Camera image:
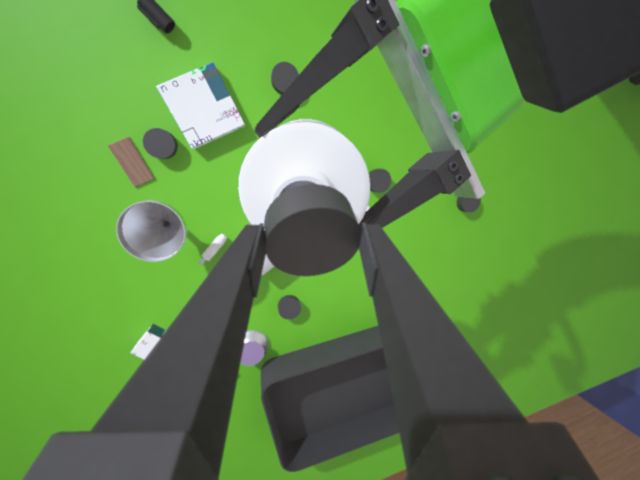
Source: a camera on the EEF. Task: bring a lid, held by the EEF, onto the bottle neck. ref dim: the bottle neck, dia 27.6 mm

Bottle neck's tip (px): (303, 207)
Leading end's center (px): (309, 221)
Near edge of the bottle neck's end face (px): (305, 175)
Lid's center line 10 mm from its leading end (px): (313, 240)
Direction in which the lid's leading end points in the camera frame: [-0.17, -0.70, 0.69]
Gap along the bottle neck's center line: 16.9 mm
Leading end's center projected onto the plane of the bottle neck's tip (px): (309, 206)
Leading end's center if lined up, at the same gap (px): (302, 222)

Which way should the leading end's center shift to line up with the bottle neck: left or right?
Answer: Left

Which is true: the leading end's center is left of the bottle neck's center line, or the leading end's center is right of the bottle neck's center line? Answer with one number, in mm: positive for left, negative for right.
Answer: -2.5

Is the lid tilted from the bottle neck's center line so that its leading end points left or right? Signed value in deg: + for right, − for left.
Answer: -10

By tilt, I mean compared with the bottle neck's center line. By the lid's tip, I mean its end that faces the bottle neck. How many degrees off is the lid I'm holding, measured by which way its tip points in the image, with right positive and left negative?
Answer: -10°

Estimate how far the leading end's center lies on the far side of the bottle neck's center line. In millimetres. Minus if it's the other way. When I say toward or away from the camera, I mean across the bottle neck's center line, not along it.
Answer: -0.6

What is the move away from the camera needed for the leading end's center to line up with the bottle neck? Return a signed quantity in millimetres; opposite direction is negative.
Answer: 0.6

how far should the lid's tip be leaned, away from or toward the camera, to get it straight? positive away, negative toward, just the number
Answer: +19°
